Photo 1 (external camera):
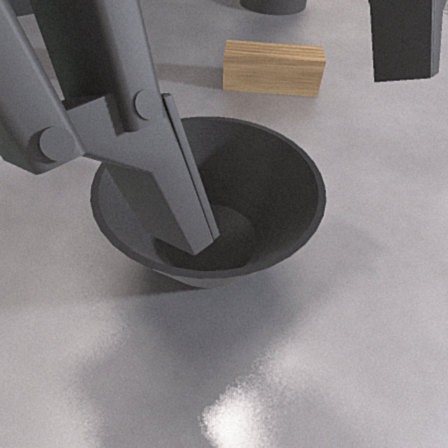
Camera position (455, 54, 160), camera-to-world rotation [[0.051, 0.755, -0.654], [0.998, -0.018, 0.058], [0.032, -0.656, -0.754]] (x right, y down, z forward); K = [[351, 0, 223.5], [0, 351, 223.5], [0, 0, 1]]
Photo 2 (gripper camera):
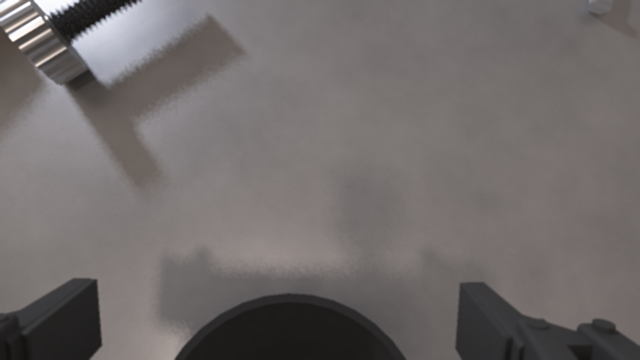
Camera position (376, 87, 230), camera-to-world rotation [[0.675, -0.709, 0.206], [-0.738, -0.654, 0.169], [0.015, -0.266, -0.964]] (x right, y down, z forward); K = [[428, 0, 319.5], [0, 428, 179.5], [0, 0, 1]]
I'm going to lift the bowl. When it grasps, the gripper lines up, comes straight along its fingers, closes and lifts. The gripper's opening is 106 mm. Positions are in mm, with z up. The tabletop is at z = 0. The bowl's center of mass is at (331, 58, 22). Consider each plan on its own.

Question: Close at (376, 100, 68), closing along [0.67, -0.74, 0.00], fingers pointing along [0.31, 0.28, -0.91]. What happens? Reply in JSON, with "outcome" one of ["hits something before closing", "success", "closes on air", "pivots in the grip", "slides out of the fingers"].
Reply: {"outcome": "closes on air"}

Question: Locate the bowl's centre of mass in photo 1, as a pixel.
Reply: (209, 217)

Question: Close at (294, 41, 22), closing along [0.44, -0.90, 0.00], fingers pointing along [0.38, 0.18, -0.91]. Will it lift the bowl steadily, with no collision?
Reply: No.
